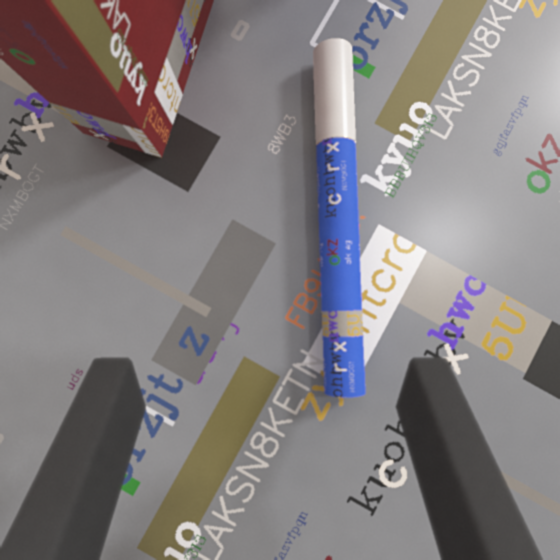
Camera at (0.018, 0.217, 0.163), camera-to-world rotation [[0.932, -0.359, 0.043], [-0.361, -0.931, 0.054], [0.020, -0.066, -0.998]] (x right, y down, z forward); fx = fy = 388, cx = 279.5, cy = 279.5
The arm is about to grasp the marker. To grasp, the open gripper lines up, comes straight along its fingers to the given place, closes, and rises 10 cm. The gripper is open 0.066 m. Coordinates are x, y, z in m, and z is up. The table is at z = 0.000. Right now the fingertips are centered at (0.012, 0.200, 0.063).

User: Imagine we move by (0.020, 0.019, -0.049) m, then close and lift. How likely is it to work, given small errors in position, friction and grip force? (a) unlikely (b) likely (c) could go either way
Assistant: c

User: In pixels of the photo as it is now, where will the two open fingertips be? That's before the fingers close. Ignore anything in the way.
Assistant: (216, 289) and (387, 290)

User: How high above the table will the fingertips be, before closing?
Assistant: 0.013 m

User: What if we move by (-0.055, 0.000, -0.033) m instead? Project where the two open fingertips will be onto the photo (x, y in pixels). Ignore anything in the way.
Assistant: (16, 423) and (217, 422)

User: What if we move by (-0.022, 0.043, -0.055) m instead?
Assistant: (98, 273) and (263, 273)

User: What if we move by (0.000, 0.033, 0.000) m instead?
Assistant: (96, 258) and (352, 259)

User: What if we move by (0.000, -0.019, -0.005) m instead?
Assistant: (173, 446) and (421, 444)
